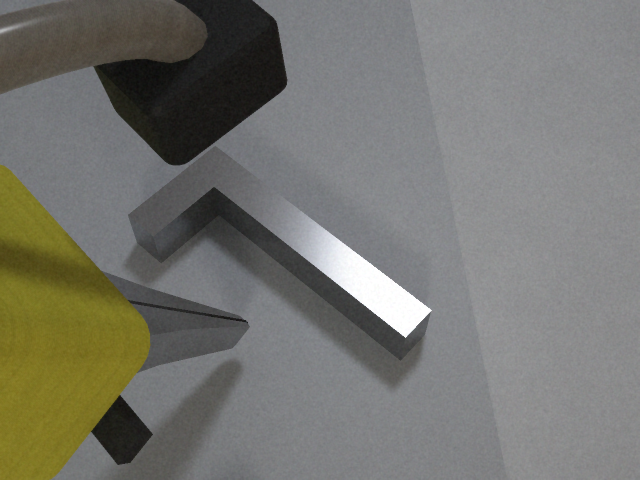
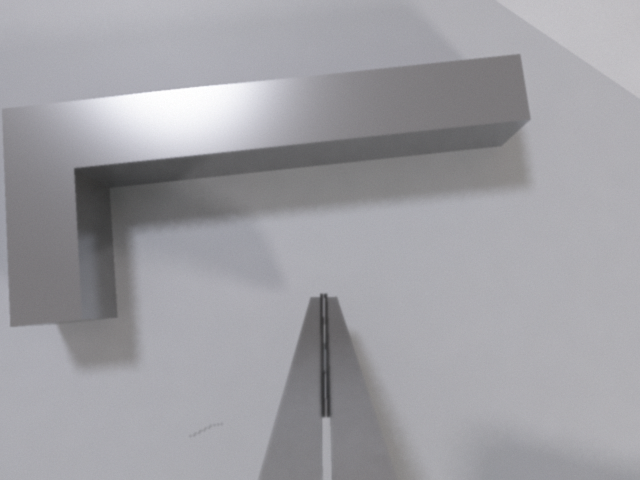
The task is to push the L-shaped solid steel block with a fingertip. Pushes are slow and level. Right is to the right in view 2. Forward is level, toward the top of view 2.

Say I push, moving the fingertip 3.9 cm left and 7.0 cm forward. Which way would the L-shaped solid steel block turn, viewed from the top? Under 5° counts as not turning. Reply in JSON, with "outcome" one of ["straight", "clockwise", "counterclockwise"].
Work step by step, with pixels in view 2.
The push goes from (324, 314) to (168, 30).
In view 2, it goes mostly up.
The center of mass is at (225, 155).
The push's line passes right of the center of mass.
Pushing up, right of the center of mass, turns it counterclockwise.
Answer: {"outcome": "counterclockwise"}

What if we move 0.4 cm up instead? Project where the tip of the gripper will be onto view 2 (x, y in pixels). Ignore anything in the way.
(324, 314)

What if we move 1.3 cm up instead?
(324, 315)

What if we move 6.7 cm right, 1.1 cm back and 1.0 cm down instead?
(592, 360)
